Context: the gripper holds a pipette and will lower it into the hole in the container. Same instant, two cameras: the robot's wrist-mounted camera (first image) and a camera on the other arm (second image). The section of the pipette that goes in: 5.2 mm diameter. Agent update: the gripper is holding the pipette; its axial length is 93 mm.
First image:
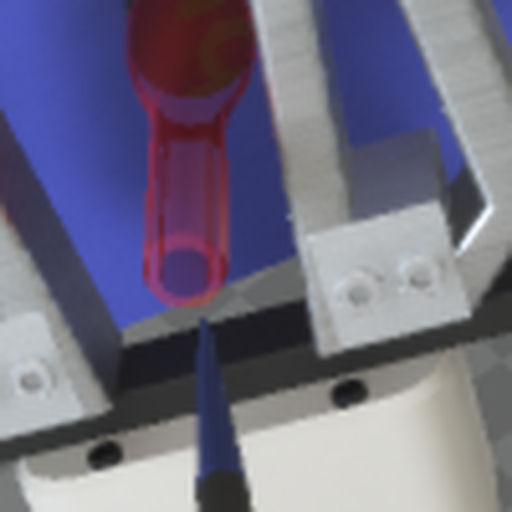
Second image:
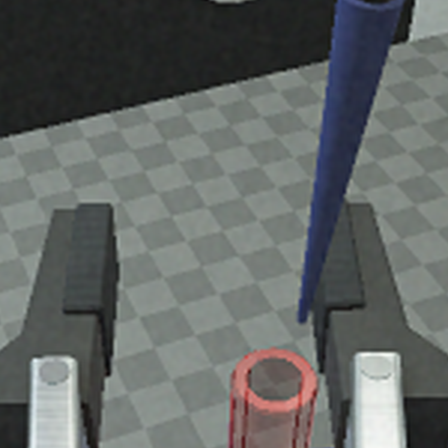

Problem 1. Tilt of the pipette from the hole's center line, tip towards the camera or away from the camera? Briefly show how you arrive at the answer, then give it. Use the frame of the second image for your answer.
Tip at (301, 320)
30 mm back along its center line: (357, 61)
If it were straight, that would be at (331, 71)
The difference has a component of 12.9 px away from the camera
At about 6.71 px/mm, that's 12.9 / 6.71 = 1.9 mm
Its rear end leans asin(1.9 / 30) = 4° that way, so its tip points towards the camera
Final answer: towards
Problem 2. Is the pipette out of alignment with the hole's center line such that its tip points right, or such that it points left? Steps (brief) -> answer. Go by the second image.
Tip at (301, 320)
30 mm back along its center line: (357, 61)
If it were straight, that would be at (331, 71)
The difference has a component of 24.5 px right
At about 12.31 px/mm, that's 24.5 / 12.31 = 2.0 mm
Its rear end leans asin(2.0 / 30) = 4° that way, so its tip points left
Final answer: left
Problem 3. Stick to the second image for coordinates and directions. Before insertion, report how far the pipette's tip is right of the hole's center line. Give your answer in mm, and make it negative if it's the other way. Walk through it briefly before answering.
Tip at (301, 320), hole at (275, 379)
Gap along the axis ≈ 10.4 mm
Pushed straight in, it lands at (294, 384)
Its miss has a component of 19.4 px right
Scale that way ≈ 9.12 px/mm
Offset = 19.4 / 9.12 = 2.1 mm
Final answer: 2.1
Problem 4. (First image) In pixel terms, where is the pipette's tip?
(203, 321)
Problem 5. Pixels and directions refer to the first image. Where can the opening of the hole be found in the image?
(185, 272)
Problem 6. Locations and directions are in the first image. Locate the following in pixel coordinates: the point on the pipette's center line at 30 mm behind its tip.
(218, 456)
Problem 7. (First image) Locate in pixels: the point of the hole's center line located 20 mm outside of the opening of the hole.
(183, 366)
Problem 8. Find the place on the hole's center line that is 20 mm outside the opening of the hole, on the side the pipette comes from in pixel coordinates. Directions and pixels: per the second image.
(288, 247)
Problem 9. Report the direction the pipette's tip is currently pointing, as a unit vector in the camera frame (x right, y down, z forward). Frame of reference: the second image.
[-0.07, 0.74, 0.66]
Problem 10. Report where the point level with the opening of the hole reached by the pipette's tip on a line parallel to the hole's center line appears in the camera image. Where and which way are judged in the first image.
(204, 273)
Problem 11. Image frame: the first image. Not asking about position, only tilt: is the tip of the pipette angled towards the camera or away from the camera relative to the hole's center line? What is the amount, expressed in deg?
away, 4°
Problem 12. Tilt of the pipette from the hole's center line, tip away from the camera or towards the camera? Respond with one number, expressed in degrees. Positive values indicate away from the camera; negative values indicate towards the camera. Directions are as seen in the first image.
4
